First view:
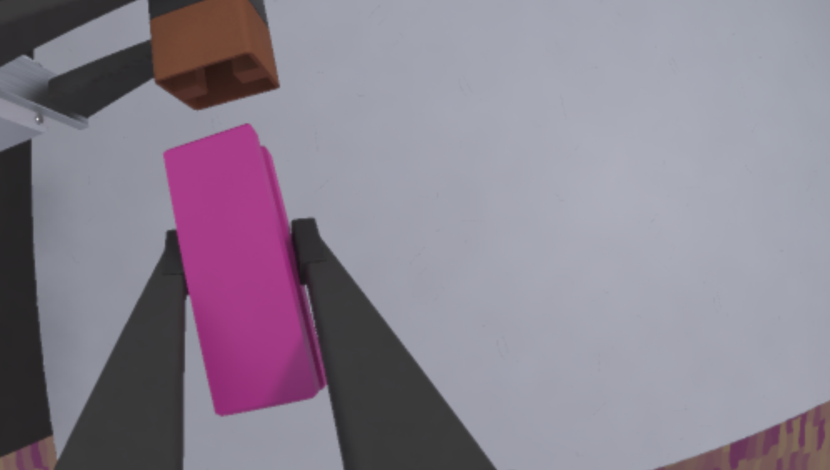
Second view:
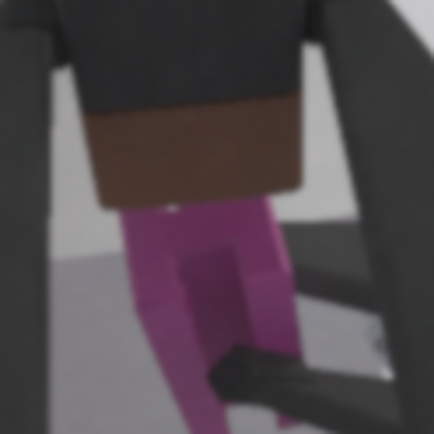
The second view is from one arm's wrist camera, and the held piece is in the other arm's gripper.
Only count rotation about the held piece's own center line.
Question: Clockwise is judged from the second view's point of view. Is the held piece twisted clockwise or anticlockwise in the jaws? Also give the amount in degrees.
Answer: Clockwise, 14.9 deg
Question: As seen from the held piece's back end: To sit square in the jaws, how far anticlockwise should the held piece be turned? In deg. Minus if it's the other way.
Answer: -14.9
